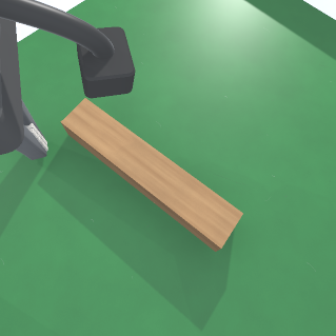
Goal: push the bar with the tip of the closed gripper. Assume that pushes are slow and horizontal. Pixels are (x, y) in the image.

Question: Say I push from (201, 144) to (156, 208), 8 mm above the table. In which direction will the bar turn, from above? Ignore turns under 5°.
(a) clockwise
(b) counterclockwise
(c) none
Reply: a
